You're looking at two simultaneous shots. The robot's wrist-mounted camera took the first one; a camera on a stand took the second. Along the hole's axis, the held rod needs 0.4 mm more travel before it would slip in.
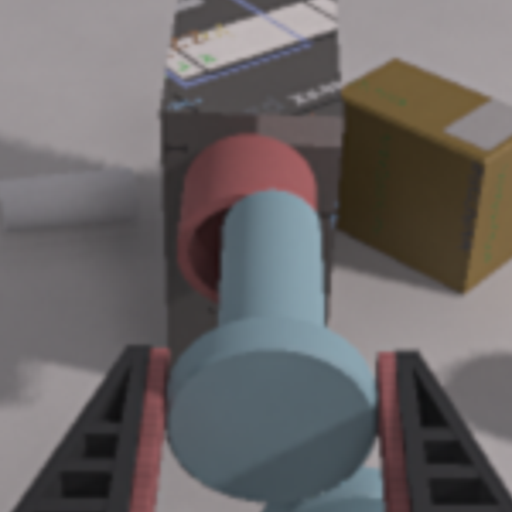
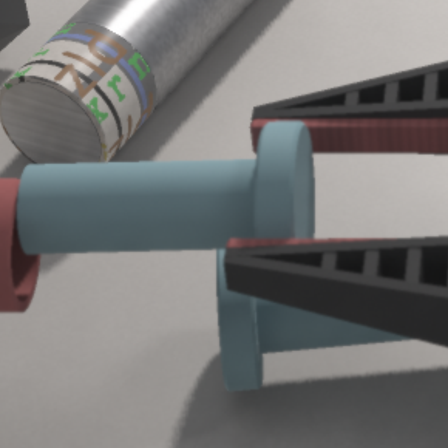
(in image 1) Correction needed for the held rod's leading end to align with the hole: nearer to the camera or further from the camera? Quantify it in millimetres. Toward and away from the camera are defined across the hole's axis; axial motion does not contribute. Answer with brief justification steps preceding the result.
Image 1: leading end at (272, 231), hole at (247, 254)
Image 2: leading end at (29, 209), hole at (25, 245)
Let g be the gap along the axis, d the offset away from image 1's camera, and s the offset to the right in image 1
s ≈ 3.0 mm
In image 1 it looks -2.9 mm out along the axis: 0.58 g + 0.81 d - 0.01 s = -2.9
In image 2 it looks 0.3 mm out along the axis: 0.97 g + 0.16 d + 0.18 s = 0.3
Solving: g = 0.4 mm, d = -3.8 mm
So: 3.8 mm further
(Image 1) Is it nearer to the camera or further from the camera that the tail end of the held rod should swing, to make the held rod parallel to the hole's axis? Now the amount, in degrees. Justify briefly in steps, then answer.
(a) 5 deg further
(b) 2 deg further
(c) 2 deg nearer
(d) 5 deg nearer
If it were straight, the held rod would be seen about 35° from end-on
It's seen about 33° from end-on
Its tail end leans 35 - 33 = 2° nearer to the camera, so its leading end points further from the camera
So: b
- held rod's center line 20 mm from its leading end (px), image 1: (271, 328)
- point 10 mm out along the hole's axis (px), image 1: (244, 302)
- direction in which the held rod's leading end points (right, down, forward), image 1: [0.00, -0.63, 0.77]
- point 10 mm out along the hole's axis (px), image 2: (99, 246)
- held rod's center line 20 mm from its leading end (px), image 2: (177, 205)
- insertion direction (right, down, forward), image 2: [-1.00, -0.01, -0.01]
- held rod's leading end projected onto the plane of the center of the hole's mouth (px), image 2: (26, 209)
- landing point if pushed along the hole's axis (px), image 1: (272, 230)
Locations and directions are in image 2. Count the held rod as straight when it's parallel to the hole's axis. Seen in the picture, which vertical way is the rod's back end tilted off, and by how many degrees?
Up, 2°
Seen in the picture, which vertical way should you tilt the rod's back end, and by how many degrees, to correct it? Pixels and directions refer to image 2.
Down, 2°
